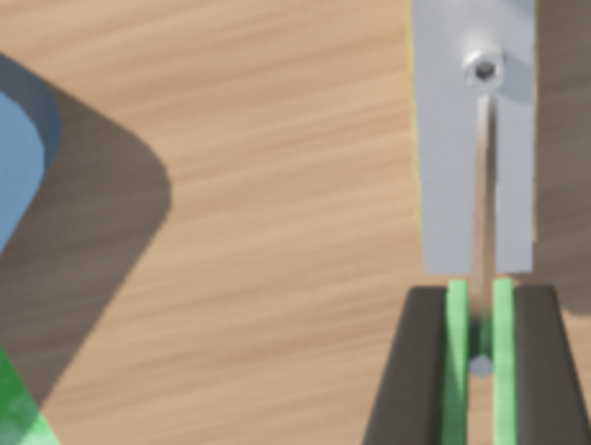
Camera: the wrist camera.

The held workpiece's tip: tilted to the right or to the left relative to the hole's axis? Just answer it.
Right
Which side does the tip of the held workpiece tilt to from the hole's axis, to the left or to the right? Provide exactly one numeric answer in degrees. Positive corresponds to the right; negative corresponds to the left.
2
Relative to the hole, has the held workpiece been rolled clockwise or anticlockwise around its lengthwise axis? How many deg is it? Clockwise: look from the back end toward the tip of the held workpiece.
Unclear from this view: probably between 14° clockwise and 18° anticlockwise. A closer look or another angle would help.
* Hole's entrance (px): [485, 71]
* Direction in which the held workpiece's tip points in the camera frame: [0.03, -0.53, 0.85]
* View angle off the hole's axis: 24°
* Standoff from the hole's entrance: 14 mm
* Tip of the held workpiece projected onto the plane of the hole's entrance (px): [485, 71]
